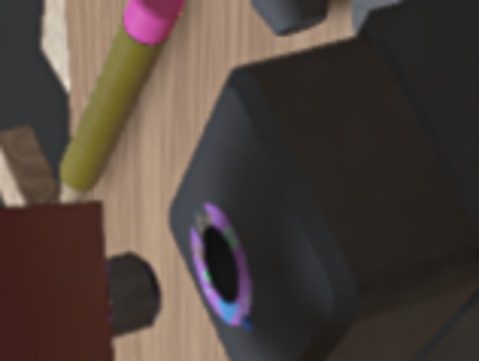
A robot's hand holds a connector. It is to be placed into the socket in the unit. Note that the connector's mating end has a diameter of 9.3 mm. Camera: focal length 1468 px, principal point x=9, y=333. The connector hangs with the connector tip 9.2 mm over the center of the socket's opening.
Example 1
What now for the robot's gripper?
It's lined up and straight, so guide it straight in.
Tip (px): x=150, y=286
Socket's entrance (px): x=220, y=265
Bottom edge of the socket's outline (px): x=232, y=305
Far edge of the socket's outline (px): x=205, y=269
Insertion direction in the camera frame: [0.93, -0.27, 0.24]
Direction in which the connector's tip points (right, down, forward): [0.93, -0.27, 0.24]
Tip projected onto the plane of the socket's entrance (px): x=221, y=265
